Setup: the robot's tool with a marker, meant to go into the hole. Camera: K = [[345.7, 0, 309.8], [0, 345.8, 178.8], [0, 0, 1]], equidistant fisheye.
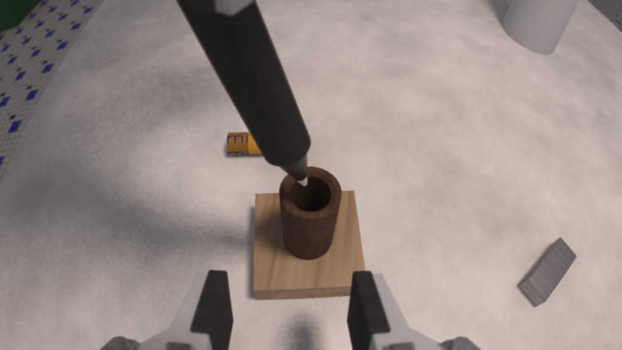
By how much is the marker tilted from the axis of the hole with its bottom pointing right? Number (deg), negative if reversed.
16.5
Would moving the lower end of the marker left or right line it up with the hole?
right
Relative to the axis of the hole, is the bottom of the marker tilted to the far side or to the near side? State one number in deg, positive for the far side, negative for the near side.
-0.2
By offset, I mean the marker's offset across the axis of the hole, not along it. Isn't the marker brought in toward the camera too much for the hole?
Yes
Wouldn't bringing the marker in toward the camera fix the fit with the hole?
No
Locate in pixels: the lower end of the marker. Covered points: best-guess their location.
(304, 184)
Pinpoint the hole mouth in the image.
(310, 191)
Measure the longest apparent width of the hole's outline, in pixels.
42
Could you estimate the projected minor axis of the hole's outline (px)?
36
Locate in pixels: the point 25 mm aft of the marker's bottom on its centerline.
(283, 138)
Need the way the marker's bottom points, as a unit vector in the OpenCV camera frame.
[0.25, 0.56, 0.79]
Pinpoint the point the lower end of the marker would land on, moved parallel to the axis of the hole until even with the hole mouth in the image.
(304, 199)
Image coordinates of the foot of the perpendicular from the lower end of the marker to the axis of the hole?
(311, 175)
